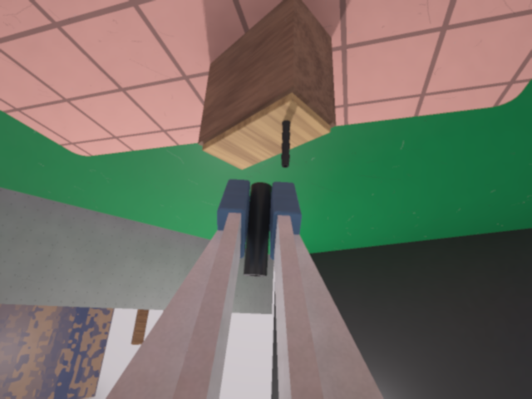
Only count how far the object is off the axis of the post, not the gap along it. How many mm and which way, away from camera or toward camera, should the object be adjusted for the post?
3 mm toward the camera.

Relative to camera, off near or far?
Far

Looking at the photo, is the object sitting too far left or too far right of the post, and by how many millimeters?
Too far left, 10 mm
